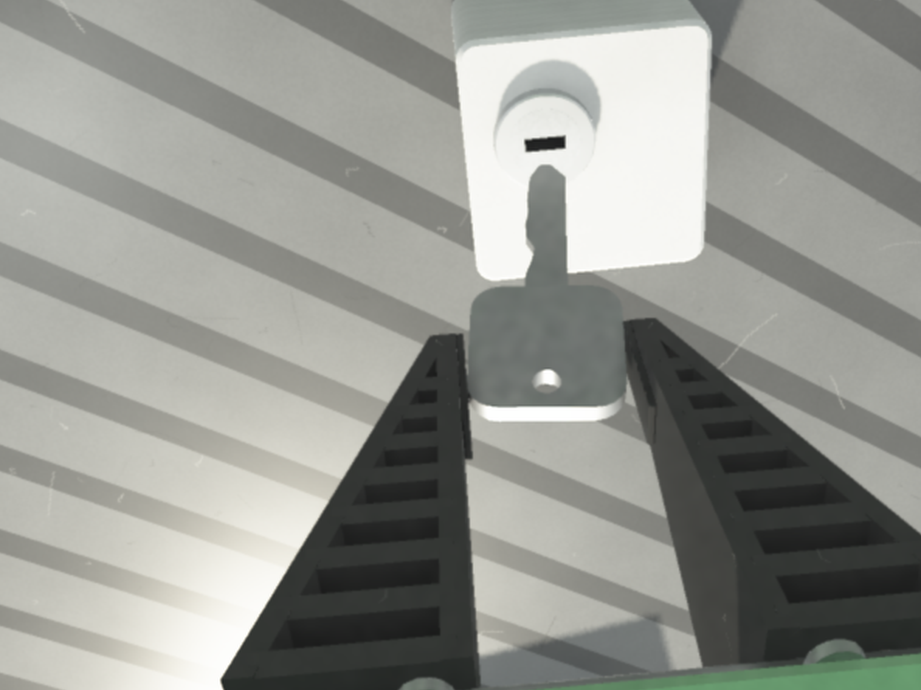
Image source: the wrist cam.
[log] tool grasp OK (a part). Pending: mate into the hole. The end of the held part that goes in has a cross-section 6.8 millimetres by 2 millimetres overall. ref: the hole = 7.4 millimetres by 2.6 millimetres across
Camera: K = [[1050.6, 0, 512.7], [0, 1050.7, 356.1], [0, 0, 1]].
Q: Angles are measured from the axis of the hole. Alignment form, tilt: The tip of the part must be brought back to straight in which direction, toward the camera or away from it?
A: The tip must be brought back 16° away from the camera.
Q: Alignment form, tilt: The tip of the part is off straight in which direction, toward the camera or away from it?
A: The tip is off straight by 16° toward the camera.
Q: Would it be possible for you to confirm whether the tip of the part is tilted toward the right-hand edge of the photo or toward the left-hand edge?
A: It is tilted toward the right-hand edge.
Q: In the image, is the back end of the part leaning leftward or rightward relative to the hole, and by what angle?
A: Leftward, 9°
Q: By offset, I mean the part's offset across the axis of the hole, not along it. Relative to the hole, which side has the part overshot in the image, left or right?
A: Left
